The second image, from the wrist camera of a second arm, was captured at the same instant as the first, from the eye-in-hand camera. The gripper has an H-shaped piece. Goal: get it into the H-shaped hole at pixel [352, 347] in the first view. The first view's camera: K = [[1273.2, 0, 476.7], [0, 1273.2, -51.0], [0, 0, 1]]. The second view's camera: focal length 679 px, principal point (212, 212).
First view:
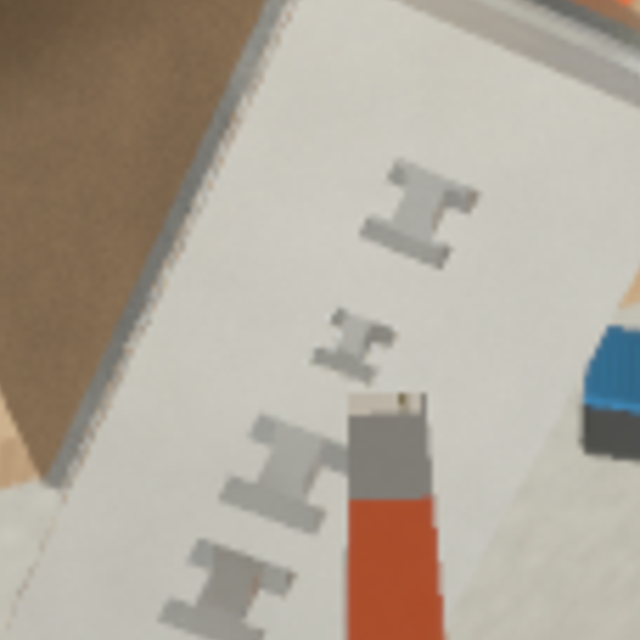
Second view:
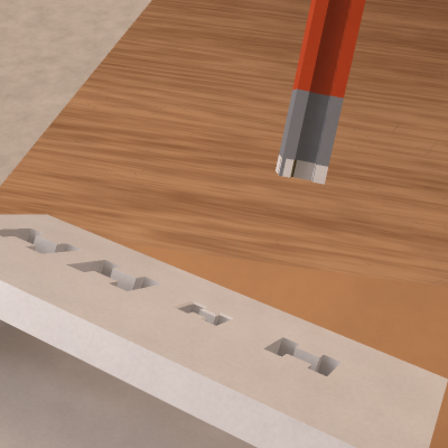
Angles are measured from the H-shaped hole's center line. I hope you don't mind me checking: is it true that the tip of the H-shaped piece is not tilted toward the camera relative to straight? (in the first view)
No
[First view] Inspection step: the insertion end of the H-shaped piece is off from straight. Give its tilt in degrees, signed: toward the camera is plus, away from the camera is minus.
6°
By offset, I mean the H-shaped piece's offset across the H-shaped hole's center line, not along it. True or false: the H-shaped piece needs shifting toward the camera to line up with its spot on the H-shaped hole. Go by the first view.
False
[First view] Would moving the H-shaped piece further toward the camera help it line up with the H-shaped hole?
No
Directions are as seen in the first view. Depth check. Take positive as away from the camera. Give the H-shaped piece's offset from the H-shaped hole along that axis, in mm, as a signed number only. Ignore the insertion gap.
-9
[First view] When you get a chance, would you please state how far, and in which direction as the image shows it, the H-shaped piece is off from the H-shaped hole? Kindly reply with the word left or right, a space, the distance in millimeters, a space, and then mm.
right 5 mm
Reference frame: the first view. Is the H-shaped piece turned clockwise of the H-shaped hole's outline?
No.
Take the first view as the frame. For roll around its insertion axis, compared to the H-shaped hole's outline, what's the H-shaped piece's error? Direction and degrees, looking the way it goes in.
Counterclockwise 23°
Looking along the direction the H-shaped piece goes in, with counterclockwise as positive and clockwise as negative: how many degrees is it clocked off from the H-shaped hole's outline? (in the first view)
23°
